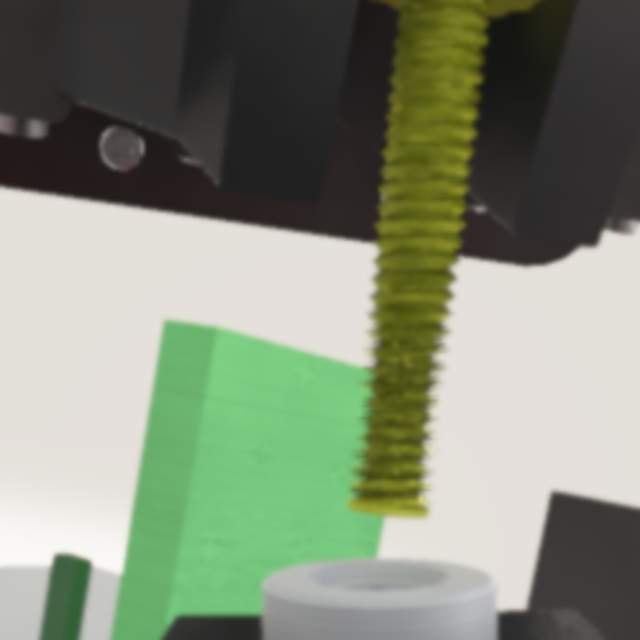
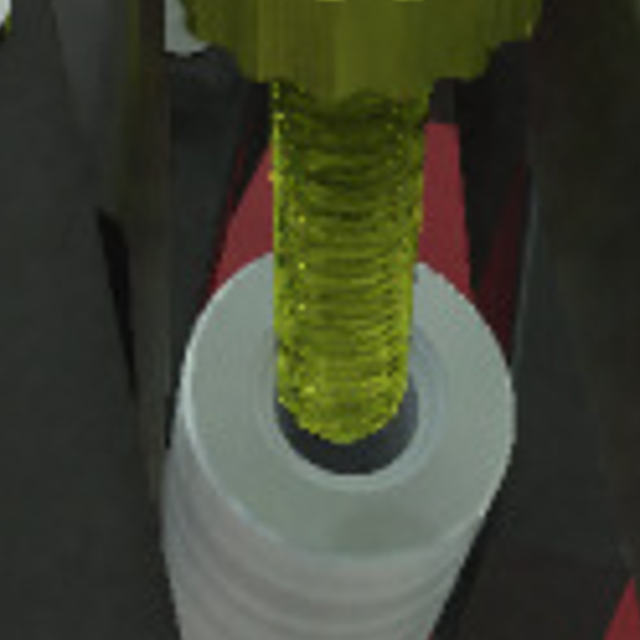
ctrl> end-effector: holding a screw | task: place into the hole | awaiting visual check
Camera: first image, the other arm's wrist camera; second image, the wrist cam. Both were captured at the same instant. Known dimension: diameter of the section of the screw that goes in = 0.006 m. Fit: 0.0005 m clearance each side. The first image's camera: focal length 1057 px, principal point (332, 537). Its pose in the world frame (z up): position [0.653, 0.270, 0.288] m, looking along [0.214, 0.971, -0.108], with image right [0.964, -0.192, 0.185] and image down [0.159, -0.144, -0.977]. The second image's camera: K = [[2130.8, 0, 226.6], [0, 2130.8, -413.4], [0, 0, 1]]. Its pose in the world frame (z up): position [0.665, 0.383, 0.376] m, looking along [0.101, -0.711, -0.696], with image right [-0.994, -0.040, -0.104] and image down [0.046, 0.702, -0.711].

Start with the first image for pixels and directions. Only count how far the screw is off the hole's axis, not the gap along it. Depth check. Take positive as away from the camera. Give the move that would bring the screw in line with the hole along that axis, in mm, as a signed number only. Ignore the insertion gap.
-2

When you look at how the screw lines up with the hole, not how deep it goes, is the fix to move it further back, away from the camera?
No

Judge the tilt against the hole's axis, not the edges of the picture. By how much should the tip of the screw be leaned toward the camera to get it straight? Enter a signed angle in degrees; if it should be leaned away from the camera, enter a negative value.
-2°

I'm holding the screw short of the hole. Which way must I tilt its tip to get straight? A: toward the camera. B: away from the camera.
B

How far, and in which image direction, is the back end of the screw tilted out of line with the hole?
7° to the right

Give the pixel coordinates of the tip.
(387, 512)

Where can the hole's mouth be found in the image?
(379, 576)

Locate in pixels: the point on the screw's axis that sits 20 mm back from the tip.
(421, 214)

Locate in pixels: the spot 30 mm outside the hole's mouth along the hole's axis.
(375, 111)

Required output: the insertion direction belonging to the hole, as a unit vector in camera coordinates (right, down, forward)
[0.01, 0.99, 0.15]

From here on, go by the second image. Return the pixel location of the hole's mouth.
(350, 390)

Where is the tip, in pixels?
(340, 379)

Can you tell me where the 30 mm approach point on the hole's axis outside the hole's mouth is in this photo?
(461, 35)

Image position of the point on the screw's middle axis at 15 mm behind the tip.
(346, 214)

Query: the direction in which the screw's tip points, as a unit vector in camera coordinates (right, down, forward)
[0.02, 0.71, 0.71]

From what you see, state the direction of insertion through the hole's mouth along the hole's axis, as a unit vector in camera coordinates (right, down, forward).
[-0.10, 0.71, 0.70]

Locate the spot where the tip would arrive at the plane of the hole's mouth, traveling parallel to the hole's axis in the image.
(328, 419)

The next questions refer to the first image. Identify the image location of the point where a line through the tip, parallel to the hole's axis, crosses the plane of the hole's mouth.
(388, 572)

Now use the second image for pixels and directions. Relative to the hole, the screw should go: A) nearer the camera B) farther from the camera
B

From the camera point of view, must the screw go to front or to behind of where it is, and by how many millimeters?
To behind, 2 mm

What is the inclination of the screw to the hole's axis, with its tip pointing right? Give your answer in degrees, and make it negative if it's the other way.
7

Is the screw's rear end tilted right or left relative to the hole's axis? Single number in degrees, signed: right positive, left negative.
-7
